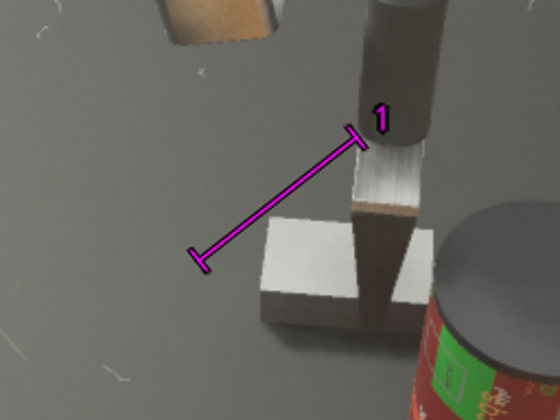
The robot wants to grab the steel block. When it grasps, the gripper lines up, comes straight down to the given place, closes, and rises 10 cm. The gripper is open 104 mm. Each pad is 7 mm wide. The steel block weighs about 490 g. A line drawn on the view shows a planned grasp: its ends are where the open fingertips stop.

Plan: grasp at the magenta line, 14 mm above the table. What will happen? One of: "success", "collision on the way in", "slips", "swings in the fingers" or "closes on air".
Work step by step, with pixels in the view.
Open fingertips: (199, 260) and (356, 137)
Way in: clear.
Between the pads: nothing. They close 6 mm to the side of it.
Answer: closes on air
